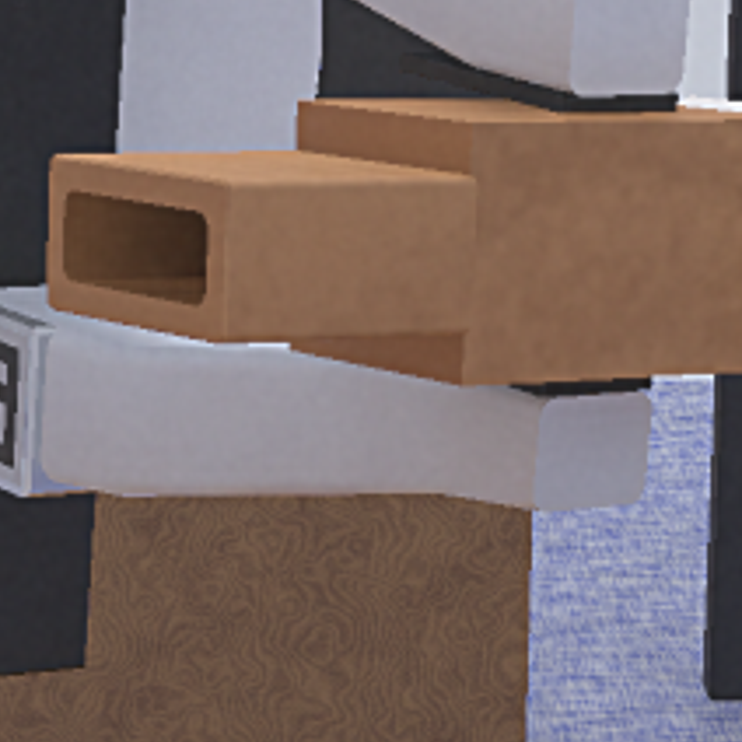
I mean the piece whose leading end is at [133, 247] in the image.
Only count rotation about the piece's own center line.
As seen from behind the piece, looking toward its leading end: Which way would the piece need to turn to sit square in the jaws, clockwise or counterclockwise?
Counterclockwise
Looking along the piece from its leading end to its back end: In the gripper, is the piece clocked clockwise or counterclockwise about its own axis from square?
Counterclockwise
